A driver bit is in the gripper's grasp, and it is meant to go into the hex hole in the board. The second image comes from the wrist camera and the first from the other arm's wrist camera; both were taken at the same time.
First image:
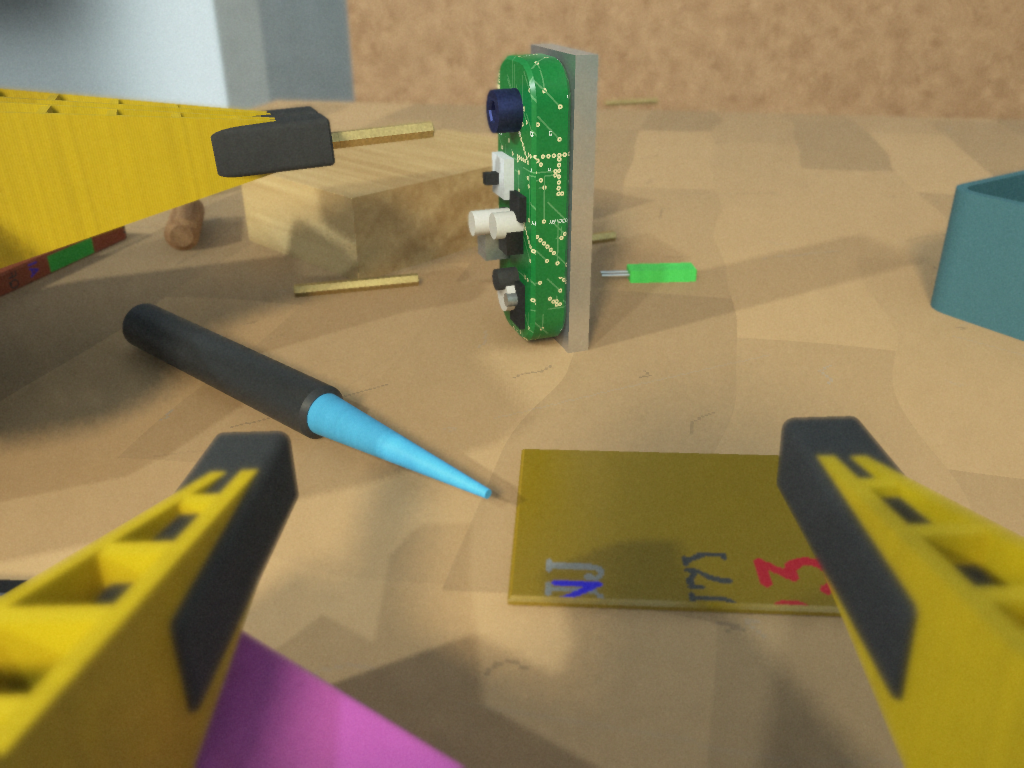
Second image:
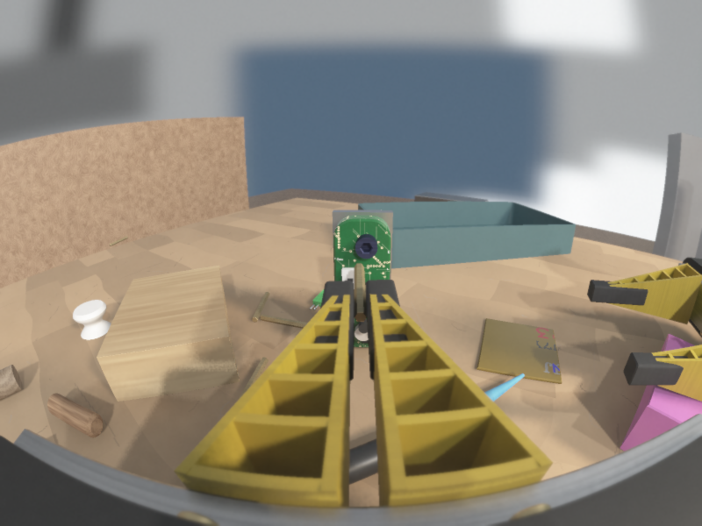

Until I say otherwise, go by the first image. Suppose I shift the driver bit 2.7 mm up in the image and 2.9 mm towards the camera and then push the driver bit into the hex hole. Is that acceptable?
Not yet. Tilt the driver bit's rear end 2.5° up in the image and 2.1° away from the camera, pivoting on its tip. Then make that move, and guide it straight in.
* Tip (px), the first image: [432, 129]
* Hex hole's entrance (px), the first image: [492, 111]
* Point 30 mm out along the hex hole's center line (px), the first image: [348, 120]
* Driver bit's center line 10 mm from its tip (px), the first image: [385, 134]
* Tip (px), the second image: [359, 267]
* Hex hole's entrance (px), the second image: [366, 248]
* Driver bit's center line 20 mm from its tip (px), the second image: [359, 293]
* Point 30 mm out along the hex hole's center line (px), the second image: [365, 278]
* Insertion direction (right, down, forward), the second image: [0.06, -0.35, 0.93]
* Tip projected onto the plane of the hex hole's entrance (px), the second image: [360, 255]
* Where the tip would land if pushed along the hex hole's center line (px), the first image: [489, 125]
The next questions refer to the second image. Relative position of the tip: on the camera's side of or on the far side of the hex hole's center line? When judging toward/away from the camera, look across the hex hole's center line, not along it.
Far side
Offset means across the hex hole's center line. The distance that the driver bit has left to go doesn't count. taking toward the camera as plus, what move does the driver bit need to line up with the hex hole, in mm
+3.3 mm
